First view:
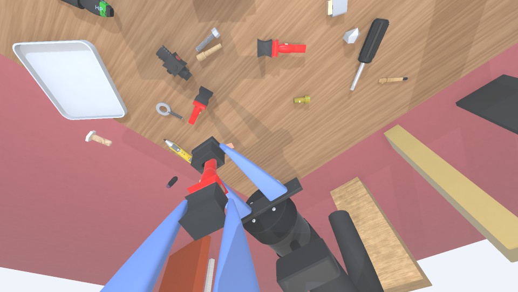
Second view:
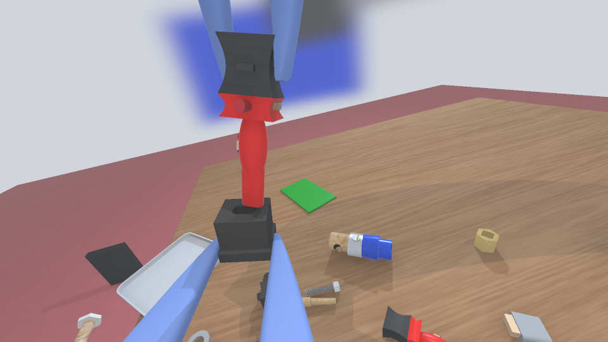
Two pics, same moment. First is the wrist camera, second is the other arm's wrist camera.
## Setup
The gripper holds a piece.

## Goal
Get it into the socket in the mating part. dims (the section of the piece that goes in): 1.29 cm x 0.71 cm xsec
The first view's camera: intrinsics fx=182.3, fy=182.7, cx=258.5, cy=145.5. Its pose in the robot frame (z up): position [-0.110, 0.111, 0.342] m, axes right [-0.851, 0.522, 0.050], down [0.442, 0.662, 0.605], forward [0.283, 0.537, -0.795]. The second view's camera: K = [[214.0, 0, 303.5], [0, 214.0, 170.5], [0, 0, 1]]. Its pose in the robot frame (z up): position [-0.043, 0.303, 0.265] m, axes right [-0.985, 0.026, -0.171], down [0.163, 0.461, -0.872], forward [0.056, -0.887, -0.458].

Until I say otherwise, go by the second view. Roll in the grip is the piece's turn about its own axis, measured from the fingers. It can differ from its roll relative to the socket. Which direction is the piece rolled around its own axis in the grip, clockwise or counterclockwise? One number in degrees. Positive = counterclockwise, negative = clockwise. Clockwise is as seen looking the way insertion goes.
23
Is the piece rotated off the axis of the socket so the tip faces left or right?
left
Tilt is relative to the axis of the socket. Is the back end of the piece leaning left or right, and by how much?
Right, 8°
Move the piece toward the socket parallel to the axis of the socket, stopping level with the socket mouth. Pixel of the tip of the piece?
(253, 207)
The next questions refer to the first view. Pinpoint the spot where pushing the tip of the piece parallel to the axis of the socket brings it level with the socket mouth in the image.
(210, 161)
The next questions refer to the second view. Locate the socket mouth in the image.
(243, 208)
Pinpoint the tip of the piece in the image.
(252, 203)
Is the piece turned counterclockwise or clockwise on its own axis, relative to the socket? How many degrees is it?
clockwise, 12°
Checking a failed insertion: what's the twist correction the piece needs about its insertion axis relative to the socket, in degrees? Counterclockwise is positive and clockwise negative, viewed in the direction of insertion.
12°
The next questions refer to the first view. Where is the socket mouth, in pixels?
(207, 164)
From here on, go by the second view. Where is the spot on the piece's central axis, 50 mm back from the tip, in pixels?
(253, 116)
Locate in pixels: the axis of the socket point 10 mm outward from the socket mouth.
(241, 194)
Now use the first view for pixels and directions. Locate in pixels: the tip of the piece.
(210, 162)
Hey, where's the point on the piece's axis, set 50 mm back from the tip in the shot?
(208, 190)
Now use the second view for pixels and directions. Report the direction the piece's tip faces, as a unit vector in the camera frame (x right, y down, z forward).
[-0.09, 0.94, 0.34]
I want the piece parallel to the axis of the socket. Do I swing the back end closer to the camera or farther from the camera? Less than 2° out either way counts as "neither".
closer
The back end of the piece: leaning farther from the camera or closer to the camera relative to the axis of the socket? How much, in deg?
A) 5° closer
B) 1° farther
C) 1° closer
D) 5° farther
D
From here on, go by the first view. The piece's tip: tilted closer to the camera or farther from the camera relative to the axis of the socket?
farther
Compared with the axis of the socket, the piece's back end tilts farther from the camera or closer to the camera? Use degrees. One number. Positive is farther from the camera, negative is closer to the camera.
-9
